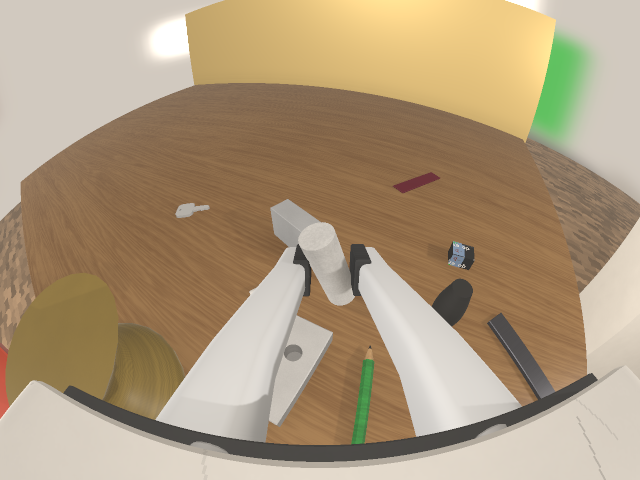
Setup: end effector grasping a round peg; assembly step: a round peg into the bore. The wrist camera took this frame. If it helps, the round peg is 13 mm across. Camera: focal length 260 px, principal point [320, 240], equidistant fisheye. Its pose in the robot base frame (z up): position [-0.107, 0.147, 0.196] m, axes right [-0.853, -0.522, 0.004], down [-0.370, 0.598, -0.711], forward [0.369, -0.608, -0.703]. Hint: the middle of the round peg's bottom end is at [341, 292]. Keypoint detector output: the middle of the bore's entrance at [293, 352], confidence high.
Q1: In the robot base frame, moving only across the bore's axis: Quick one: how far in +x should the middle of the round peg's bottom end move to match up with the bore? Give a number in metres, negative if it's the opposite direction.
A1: 0.0256
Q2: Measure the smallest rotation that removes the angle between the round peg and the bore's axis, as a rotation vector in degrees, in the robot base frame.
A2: [10, -14, 0]
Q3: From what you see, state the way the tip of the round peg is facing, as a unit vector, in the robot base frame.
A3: [-0.24, -0.17, -0.95]
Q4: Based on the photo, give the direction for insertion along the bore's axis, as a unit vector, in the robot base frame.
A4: [0.00, 0.00, -1.00]
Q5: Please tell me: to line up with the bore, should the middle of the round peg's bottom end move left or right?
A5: Left
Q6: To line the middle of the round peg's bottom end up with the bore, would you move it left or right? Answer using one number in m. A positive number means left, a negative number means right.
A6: 0.0282
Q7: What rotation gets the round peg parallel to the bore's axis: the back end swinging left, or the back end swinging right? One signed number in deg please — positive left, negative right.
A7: -17.4
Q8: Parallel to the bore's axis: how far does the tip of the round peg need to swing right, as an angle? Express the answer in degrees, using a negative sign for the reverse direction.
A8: -17.4
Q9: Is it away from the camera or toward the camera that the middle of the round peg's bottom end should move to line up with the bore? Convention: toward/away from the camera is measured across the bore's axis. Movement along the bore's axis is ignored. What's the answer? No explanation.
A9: Away
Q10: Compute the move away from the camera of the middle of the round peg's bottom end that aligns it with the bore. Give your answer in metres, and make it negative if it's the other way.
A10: 0.0045
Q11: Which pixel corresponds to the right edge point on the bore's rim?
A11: [302, 352]
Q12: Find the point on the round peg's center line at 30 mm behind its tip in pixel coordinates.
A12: [322, 249]
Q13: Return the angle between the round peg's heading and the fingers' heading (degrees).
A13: 65.1 degrees
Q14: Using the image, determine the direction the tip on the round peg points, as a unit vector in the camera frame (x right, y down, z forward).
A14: [0.29, 0.66, 0.69]
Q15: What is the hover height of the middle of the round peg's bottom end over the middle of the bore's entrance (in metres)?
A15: 0.0832 m
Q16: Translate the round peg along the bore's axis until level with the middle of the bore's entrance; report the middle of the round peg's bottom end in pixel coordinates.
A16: [333, 356]
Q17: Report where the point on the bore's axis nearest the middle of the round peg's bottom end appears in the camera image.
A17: [278, 287]
